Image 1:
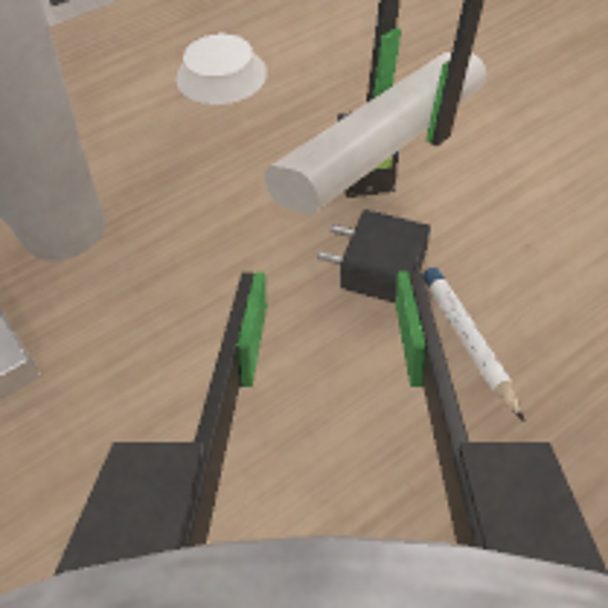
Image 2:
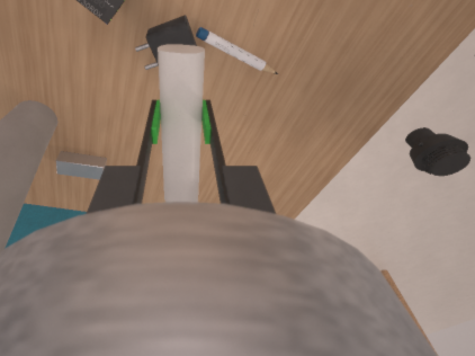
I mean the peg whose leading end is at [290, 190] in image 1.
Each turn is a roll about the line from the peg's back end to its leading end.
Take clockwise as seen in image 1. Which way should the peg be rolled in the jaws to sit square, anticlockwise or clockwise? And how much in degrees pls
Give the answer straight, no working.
Clockwise, 20°
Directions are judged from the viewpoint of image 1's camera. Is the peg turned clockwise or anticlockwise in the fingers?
Anticlockwise
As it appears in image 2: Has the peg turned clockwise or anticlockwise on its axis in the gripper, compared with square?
Clockwise
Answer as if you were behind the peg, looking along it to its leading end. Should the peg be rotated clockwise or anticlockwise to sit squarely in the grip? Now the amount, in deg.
Anticlockwise, 20°
